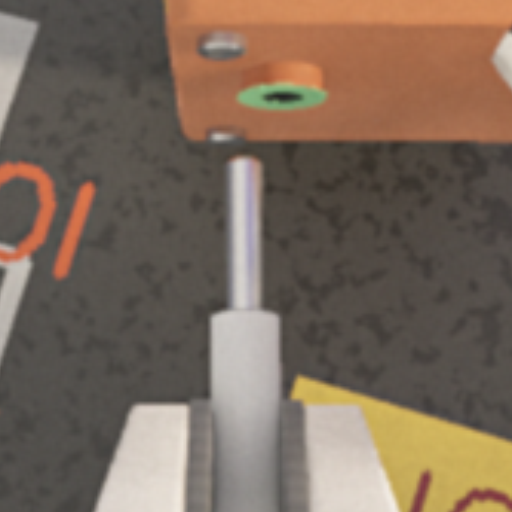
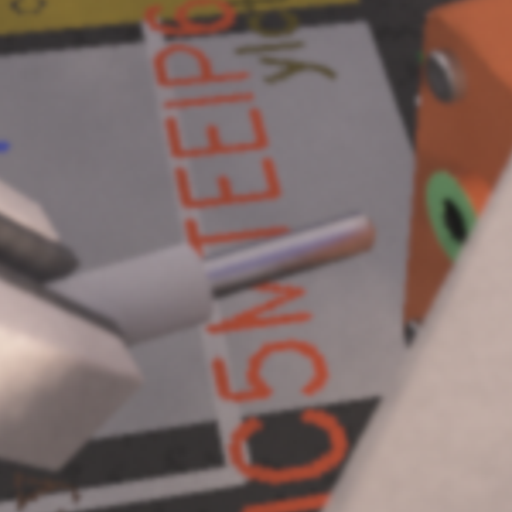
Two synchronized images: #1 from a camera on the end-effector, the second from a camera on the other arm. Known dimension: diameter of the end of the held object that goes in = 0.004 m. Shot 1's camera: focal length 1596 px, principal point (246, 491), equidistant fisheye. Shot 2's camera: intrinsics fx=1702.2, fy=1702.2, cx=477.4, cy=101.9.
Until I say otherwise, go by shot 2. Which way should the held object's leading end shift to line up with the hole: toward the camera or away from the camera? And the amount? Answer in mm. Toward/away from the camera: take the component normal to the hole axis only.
toward, 4 mm

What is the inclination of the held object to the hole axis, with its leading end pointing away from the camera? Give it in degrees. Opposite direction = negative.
4

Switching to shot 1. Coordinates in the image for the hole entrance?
(282, 97)

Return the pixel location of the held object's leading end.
(243, 160)

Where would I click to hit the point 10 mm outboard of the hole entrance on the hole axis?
(283, 184)

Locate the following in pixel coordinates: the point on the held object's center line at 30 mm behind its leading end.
(246, 427)

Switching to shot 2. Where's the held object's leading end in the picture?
(368, 230)

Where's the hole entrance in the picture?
(454, 221)

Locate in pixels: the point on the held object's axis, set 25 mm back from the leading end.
(121, 305)

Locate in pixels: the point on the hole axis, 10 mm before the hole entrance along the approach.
(362, 256)

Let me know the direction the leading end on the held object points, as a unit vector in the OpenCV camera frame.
[0.83, -0.23, 0.51]

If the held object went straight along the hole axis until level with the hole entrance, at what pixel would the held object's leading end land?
(429, 207)

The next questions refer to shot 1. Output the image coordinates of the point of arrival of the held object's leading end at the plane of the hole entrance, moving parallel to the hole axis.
(243, 101)
